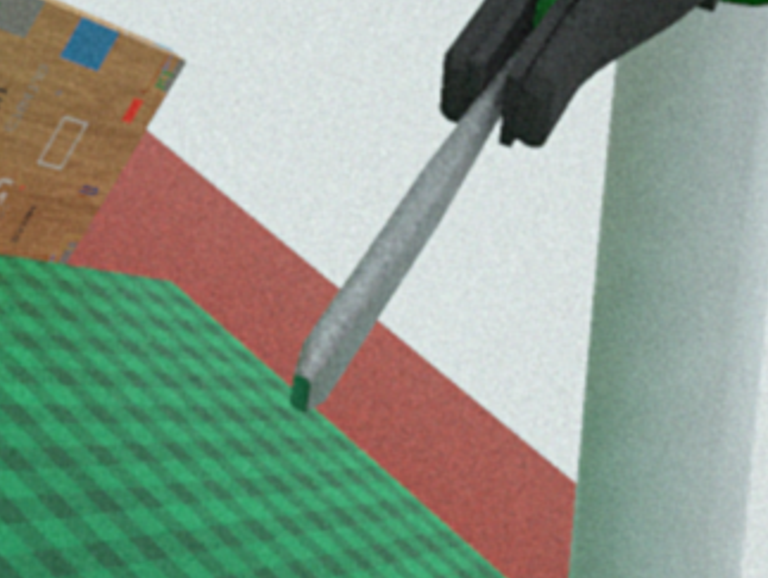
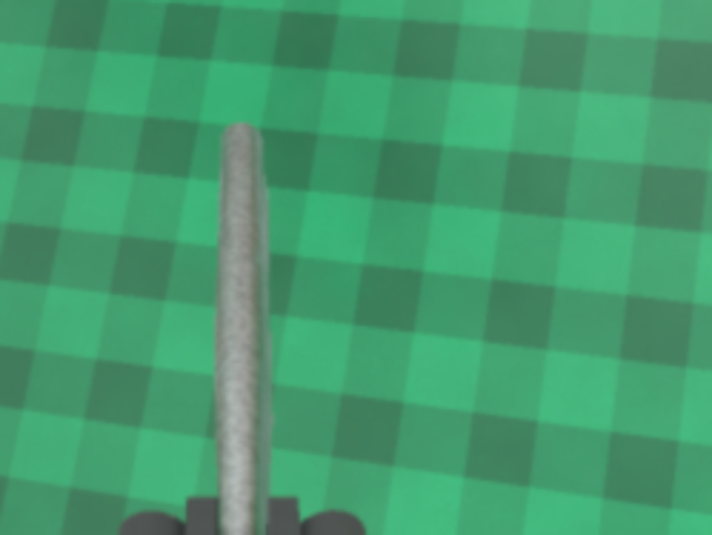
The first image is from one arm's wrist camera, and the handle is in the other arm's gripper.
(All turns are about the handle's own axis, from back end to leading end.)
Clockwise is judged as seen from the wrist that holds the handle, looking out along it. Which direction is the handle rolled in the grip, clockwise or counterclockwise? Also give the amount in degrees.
6.1° counterclockwise
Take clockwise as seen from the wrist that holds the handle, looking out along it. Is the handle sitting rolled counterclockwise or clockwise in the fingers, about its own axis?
Counterclockwise
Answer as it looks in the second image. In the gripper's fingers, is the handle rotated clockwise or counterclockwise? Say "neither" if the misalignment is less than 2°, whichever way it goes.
Counterclockwise
